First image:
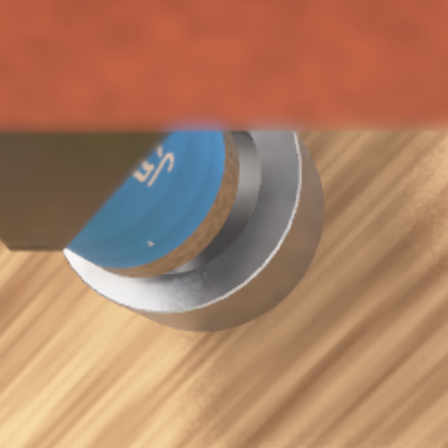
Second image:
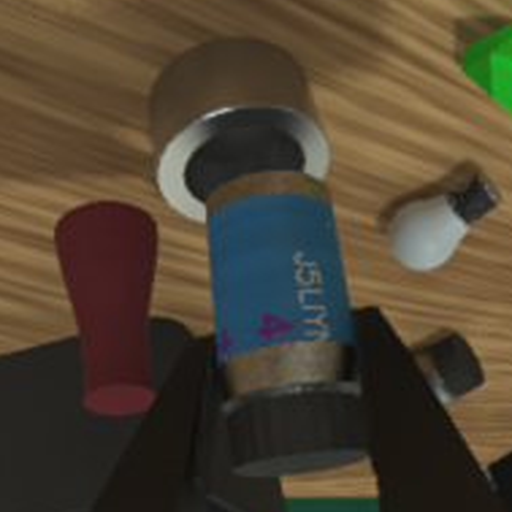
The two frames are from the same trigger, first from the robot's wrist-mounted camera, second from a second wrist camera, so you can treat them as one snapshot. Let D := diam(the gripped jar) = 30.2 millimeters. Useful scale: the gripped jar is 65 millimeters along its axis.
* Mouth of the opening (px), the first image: (168, 183)
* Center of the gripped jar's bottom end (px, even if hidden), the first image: (155, 190)
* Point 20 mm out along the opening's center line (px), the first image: (132, 151)
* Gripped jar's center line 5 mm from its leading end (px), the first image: (141, 179)
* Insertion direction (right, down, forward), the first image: [0.39, 0.06, 0.92]
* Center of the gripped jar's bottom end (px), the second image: (267, 196)
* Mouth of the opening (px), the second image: (245, 170)
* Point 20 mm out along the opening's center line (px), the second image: (259, 233)
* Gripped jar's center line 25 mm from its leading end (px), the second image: (279, 291)
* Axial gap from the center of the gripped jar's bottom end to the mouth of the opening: 10 mm
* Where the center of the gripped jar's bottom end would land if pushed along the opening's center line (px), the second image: (259, 165)
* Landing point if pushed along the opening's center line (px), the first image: (172, 205)
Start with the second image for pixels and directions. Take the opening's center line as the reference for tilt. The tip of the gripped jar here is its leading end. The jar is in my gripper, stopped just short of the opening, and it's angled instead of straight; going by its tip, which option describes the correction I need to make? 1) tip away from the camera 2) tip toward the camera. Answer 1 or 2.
1
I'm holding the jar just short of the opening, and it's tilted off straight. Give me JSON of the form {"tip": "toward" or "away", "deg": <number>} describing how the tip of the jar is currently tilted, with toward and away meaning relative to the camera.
{"tip": "toward", "deg": 9}
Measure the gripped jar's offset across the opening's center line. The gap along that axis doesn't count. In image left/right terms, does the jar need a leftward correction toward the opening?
Yes
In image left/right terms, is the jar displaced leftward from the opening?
No
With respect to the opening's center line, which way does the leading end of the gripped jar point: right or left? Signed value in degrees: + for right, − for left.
6
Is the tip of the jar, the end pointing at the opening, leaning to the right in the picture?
Yes
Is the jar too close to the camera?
Yes.
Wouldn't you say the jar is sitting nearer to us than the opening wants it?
Yes
